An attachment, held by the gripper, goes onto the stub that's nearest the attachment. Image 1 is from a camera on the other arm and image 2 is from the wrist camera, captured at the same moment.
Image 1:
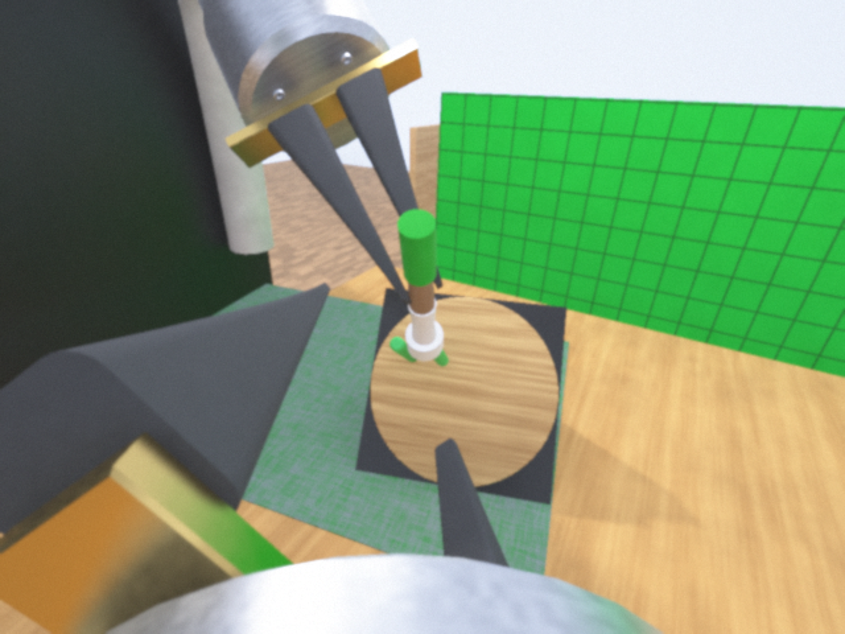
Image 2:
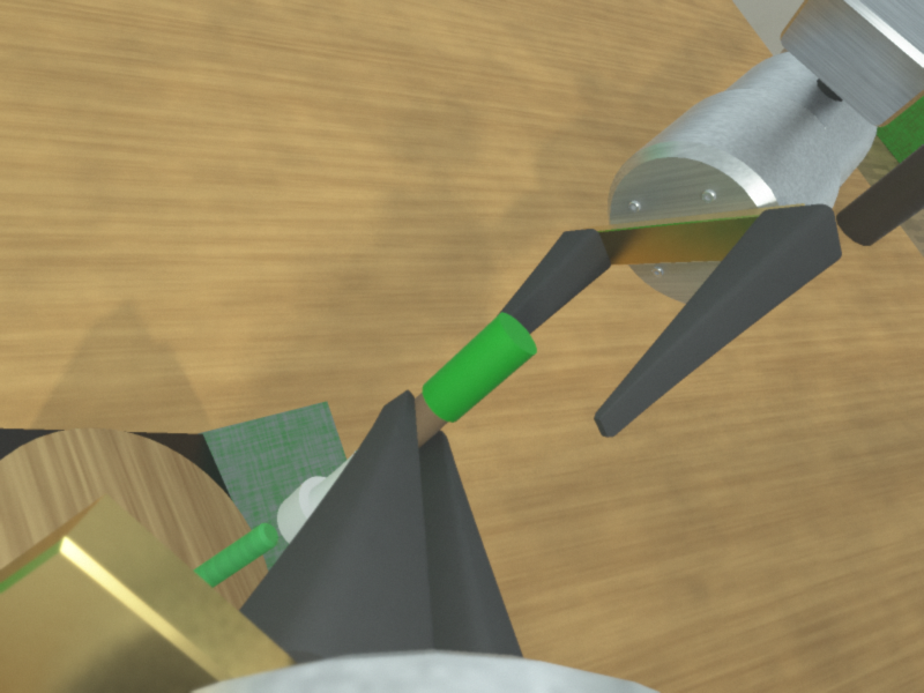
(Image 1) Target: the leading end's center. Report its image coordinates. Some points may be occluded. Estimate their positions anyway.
[424, 344]
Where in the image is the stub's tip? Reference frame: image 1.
[433, 348]
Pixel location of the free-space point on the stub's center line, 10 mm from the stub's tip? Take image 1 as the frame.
[431, 346]
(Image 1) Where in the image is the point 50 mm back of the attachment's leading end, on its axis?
[421, 294]
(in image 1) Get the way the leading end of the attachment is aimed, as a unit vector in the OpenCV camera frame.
[0.04, 0.50, 0.87]
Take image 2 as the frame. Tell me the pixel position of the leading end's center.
[304, 523]
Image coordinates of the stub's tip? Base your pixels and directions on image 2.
[271, 533]
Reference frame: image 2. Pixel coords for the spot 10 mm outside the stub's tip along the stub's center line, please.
[295, 516]
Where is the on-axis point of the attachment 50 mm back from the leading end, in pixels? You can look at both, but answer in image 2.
[403, 435]
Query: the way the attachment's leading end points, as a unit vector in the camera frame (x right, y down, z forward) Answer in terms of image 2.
[-0.67, 0.62, 0.41]
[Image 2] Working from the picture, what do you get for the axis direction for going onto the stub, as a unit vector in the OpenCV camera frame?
[-0.82, 0.56, 0.13]
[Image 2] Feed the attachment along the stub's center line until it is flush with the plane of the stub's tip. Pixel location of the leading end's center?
[275, 542]
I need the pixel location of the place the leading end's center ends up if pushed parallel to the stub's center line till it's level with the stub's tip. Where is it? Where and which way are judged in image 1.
[427, 347]
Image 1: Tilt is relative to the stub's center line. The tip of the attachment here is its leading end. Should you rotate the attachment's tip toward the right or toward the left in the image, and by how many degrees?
Toward the right, 5°
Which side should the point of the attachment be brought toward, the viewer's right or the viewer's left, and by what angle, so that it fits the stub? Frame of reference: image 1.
The viewer's right, 5°
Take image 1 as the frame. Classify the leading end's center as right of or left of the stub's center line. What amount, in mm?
left, 3 mm
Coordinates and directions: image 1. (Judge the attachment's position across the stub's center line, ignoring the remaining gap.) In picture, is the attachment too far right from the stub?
No
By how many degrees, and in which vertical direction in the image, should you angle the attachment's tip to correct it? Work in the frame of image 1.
18° up
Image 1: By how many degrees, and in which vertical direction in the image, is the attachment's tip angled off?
18° down
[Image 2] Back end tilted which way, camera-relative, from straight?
Toward the camera.
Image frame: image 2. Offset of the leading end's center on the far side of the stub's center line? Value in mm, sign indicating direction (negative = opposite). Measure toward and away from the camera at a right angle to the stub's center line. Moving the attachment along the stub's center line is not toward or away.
-1
